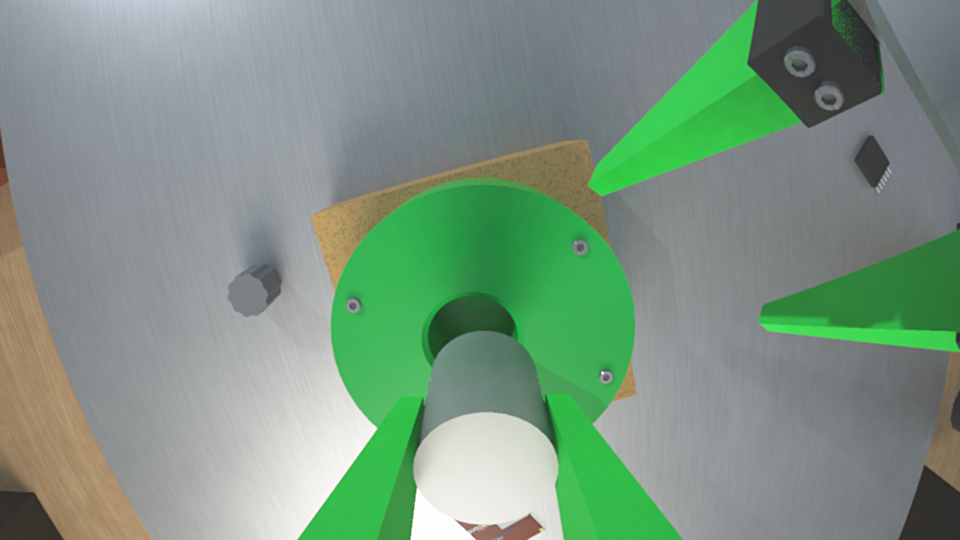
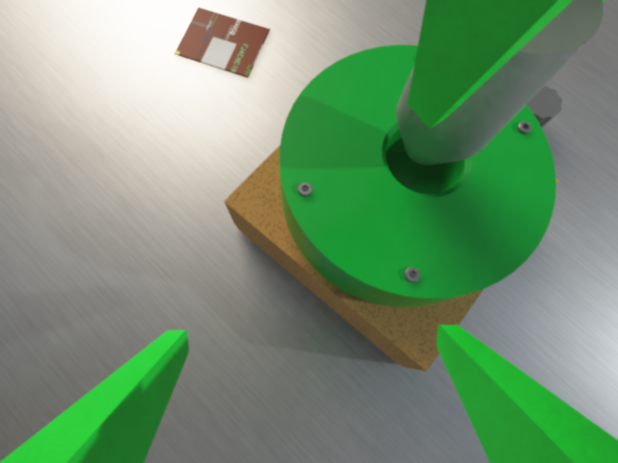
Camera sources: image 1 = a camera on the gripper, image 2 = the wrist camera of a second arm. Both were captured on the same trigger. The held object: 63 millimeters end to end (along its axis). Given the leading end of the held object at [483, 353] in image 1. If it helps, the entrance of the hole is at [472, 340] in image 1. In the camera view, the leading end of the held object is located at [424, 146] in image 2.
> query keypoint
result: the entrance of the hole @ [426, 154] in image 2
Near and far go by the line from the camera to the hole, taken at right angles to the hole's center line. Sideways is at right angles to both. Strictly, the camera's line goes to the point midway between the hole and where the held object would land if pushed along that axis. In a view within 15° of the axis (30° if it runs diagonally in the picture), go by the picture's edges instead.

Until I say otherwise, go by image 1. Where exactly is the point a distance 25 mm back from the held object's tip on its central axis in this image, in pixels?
[484, 389]
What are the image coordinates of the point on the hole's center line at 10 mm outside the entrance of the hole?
[472, 352]
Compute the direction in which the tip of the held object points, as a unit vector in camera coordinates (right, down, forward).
[0.00, -0.26, 0.97]
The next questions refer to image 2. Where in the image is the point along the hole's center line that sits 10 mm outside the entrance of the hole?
[436, 141]
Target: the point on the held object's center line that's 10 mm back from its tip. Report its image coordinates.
[434, 131]
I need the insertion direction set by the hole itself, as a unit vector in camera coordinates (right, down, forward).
[-0.05, 0.29, 0.96]
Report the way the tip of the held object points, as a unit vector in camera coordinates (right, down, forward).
[-0.05, 0.29, 0.96]
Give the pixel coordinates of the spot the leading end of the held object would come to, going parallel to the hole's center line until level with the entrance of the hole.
[417, 157]
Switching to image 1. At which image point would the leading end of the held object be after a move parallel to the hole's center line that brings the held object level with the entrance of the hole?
[483, 344]
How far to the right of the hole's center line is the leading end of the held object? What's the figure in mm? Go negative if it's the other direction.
3.6
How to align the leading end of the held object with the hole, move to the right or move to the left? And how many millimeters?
Left, 3.6 mm
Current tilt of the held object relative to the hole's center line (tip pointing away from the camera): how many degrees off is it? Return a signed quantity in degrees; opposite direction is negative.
0
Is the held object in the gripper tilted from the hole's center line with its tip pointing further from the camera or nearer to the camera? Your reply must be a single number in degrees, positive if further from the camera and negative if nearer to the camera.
0
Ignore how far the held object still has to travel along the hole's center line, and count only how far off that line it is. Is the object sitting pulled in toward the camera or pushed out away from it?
Pushed out away from the camera, 1.3 mm.
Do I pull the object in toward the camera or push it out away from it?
Pull it in toward the camera, 1.3 mm.
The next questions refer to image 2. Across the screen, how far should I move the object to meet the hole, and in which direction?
2.4 mm to the right
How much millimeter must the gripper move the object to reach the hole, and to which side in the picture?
2.4 mm to the right
